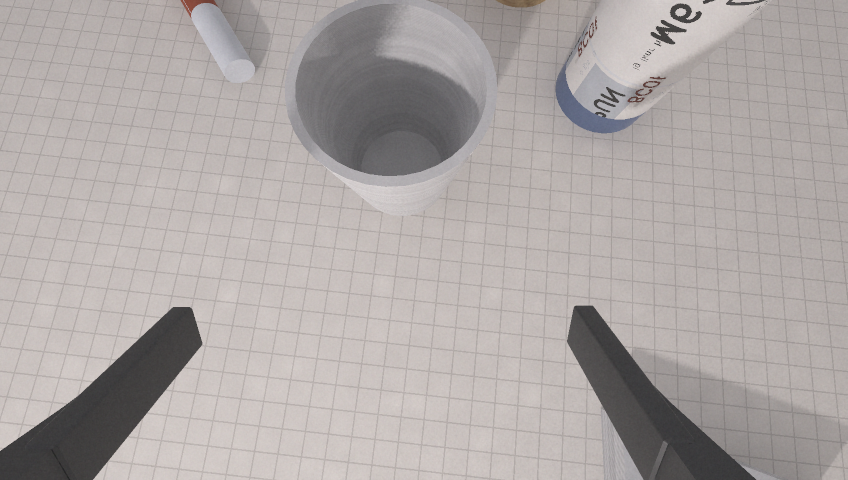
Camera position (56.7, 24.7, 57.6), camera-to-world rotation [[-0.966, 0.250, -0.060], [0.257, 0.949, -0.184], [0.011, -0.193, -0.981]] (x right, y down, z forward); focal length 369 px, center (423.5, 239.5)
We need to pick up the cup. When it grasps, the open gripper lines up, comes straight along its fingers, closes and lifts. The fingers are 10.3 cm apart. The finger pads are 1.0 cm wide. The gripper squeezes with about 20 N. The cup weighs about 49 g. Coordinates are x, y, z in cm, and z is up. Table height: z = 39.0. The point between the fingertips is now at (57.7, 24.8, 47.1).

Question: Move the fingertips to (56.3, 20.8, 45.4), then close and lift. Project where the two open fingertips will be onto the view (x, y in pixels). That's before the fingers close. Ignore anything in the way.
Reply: (252, 198) and (552, 197)

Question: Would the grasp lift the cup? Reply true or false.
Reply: false

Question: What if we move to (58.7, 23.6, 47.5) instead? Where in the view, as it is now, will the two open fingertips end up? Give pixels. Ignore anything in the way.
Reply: (145, 291) and (526, 289)

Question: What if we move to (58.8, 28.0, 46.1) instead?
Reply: (196, 445) and (555, 441)
